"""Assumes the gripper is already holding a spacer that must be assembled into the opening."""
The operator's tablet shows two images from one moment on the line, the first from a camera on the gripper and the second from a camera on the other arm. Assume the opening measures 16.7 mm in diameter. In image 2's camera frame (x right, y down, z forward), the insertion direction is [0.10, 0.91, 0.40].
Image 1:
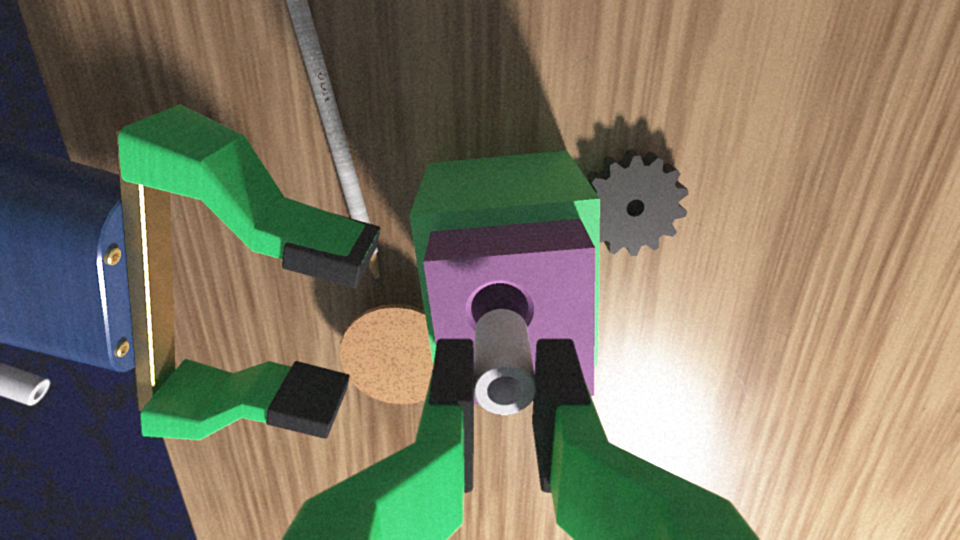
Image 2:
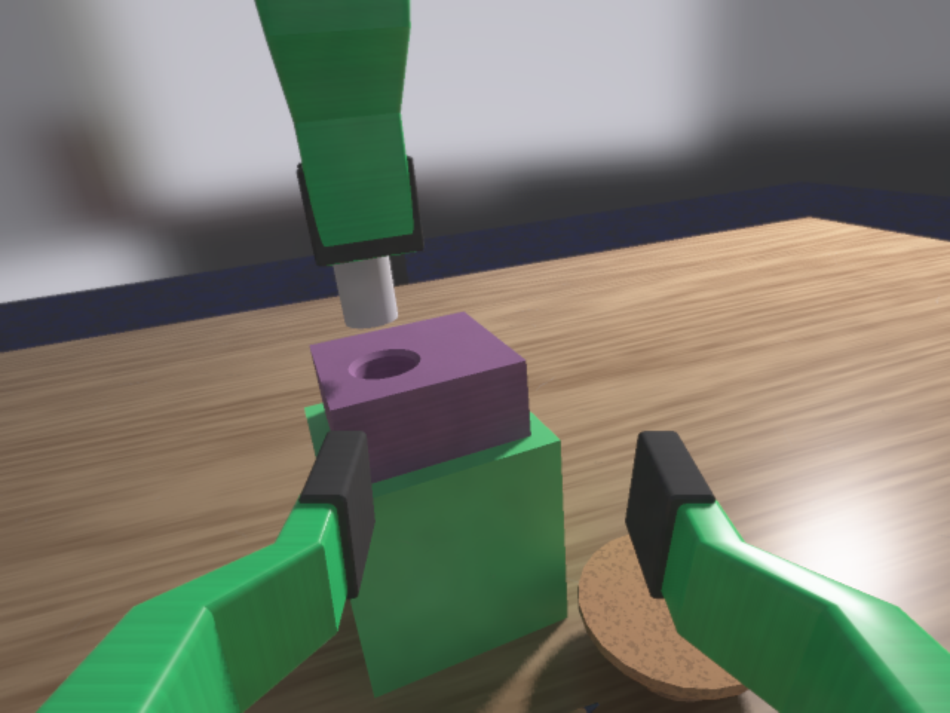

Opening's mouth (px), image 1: (499, 311)
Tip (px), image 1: (501, 331)
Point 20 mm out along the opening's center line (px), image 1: (502, 351)
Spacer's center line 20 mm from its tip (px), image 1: (504, 379)
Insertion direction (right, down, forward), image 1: [0.00, -0.43, 0.90]
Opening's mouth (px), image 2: (384, 363)
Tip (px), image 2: (371, 319)
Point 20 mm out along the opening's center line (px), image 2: (372, 292)
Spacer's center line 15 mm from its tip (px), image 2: (361, 262)
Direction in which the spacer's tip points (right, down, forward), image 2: [0.10, 0.91, 0.40]
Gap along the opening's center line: 13.1 mm
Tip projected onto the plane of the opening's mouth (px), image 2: (379, 364)
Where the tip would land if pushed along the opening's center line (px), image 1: (499, 307)
